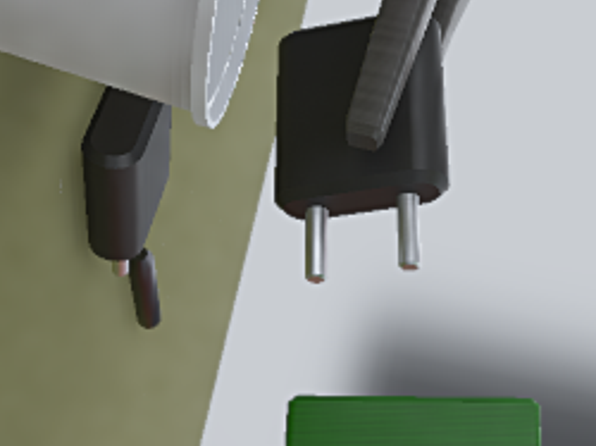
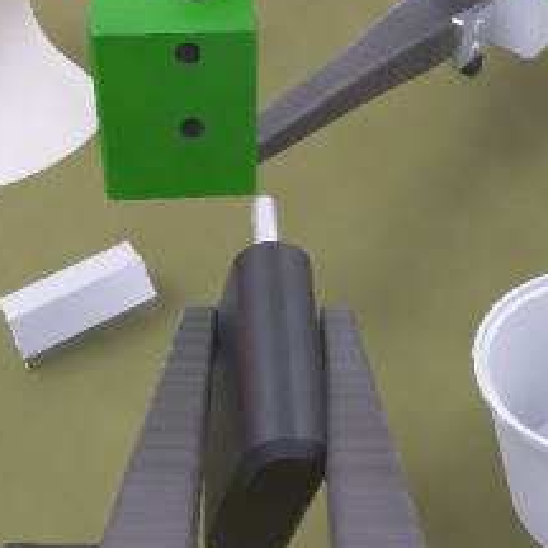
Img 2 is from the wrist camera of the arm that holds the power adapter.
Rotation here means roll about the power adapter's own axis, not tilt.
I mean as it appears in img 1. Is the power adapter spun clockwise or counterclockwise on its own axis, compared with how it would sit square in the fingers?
counterclockwise
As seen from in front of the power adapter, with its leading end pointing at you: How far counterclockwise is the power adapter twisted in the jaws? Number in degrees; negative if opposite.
14
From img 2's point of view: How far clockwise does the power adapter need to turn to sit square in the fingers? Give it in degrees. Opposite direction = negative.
-14
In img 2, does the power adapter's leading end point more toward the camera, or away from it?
away
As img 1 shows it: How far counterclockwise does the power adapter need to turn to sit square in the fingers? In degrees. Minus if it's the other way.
-14
